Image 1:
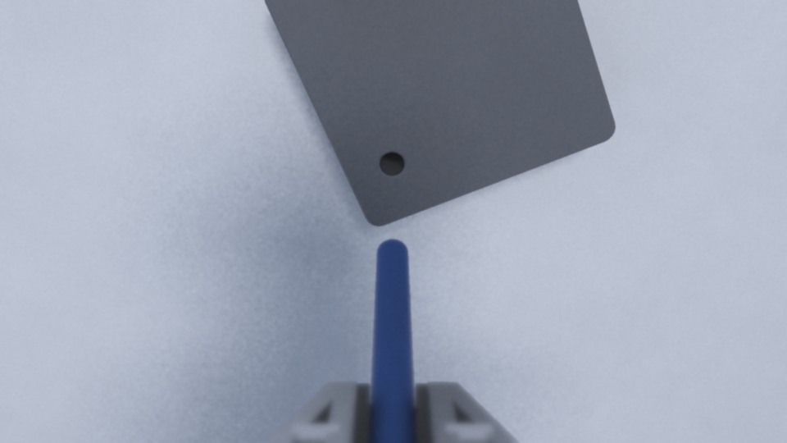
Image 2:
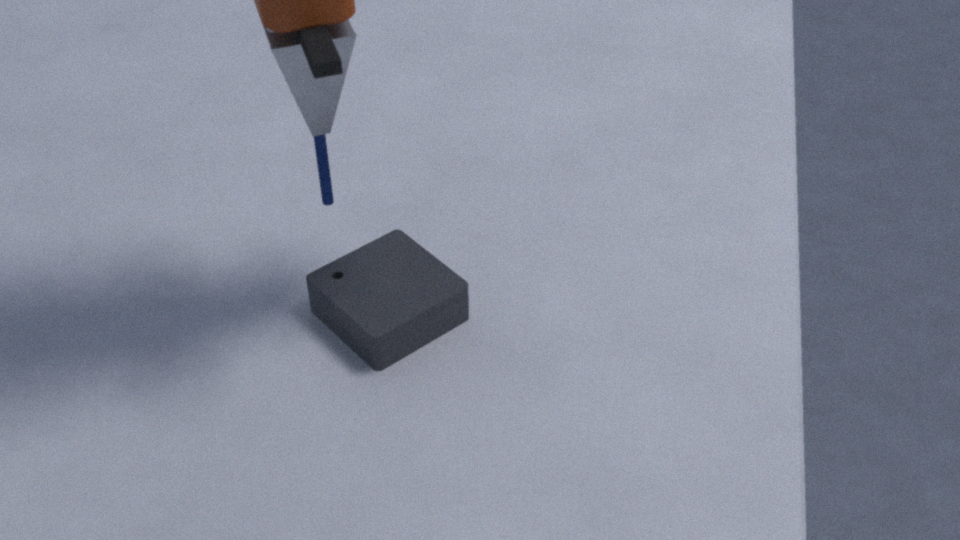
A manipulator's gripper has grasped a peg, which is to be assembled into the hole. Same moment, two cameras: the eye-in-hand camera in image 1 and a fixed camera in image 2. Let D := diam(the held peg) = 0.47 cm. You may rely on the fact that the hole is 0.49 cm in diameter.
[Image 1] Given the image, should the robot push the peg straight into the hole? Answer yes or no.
Yes. It's lined up and straight, so guide it straight in.
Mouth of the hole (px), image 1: (392, 164)
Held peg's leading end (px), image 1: (392, 253)
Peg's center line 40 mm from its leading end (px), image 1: (392, 429)
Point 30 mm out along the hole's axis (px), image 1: (392, 227)
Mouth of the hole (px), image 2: (337, 274)
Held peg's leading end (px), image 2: (328, 202)
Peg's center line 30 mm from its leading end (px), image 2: (320, 140)
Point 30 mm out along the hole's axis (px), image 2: (330, 220)
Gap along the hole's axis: 39.6 mm
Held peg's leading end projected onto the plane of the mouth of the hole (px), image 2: (337, 275)
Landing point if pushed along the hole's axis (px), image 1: (392, 164)
